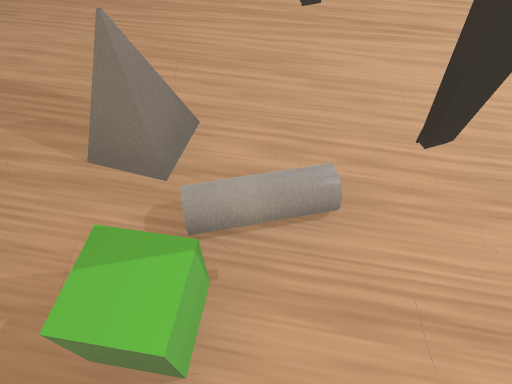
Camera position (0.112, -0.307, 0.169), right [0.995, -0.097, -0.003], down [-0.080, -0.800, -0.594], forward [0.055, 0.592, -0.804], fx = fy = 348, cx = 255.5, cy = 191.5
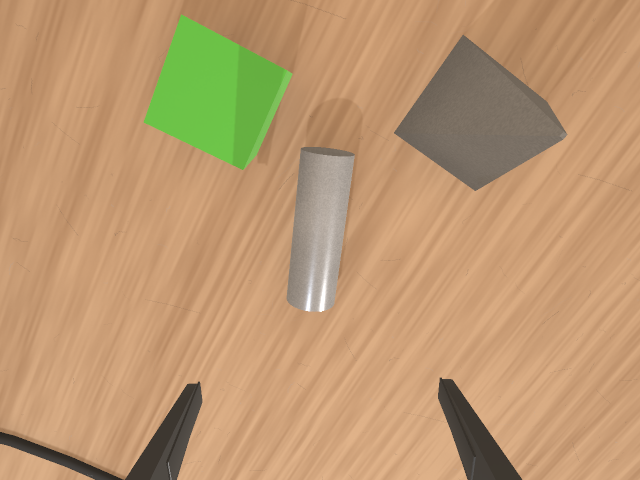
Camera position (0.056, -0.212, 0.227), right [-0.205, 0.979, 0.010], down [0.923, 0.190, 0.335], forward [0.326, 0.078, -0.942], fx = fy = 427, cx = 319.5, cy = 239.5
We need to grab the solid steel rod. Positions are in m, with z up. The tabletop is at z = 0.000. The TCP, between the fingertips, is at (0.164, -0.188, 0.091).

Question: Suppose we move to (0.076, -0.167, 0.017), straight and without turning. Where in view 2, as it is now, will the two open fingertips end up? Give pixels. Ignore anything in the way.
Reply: (304, 151) and (493, 148)

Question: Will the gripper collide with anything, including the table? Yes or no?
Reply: Yes

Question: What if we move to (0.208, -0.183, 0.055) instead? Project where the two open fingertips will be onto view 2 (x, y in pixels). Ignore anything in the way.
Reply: (219, 416) and (402, 413)

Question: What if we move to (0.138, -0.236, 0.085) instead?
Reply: (84, 304) and (331, 300)

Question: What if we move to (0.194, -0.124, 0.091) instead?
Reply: (345, 474) and (562, 470)

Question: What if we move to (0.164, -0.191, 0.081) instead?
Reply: (200, 374) and (425, 370)

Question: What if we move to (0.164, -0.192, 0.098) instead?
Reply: (185, 402) and (433, 398)

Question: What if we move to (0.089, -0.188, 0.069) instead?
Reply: (238, 192) and (481, 189)

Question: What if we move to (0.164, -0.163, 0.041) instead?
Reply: (276, 333) and (459, 330)

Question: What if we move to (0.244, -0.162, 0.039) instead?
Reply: (255, 452) and (416, 449)
